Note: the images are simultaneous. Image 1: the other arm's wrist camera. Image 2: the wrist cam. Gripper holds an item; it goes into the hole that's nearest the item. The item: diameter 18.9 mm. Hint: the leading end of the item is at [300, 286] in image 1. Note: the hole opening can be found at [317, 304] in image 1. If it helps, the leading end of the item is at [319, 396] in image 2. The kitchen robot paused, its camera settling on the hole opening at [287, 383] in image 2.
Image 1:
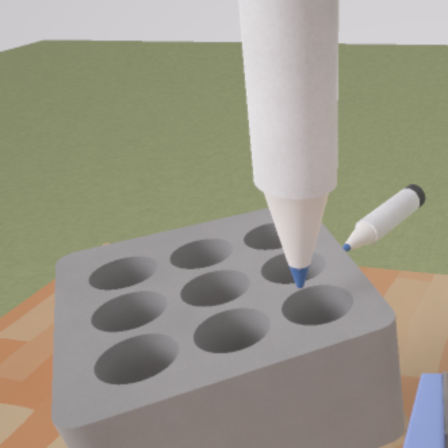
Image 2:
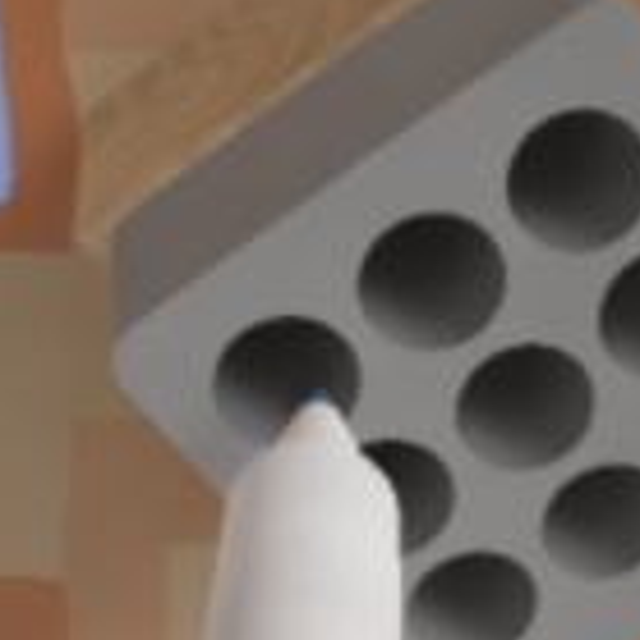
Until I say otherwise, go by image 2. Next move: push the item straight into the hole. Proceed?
Not yet. Swing the item's rear end 8° right and 3° to the far side, pivoting on its leading end. Shift the item 3.7 mm left. Then slide it straight in.
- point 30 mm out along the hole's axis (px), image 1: [299, 202]
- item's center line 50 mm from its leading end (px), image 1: [292, 94]
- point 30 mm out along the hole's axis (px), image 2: [313, 500]
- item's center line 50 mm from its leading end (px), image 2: [304, 618]
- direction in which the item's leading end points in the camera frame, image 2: [0.15, -0.55, 0.82]
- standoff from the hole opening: 6.4 mm
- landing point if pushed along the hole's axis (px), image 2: [313, 374]
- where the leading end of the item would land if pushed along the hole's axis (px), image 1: [304, 306]
